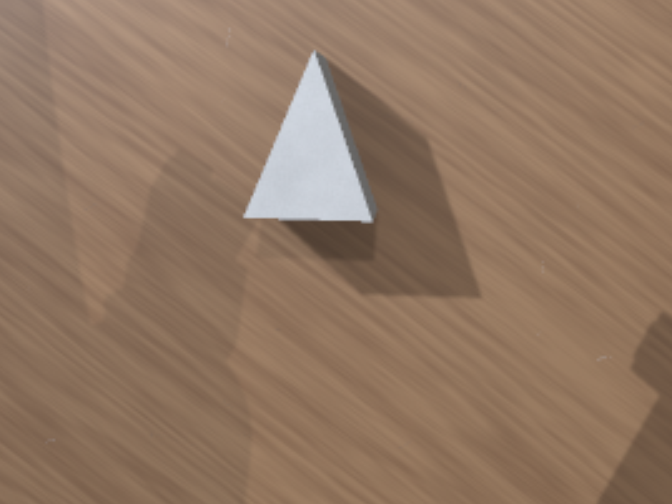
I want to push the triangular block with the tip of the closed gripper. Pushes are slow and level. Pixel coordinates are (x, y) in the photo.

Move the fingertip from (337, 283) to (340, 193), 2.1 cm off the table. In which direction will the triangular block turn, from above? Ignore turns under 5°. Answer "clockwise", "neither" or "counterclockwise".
counterclockwise
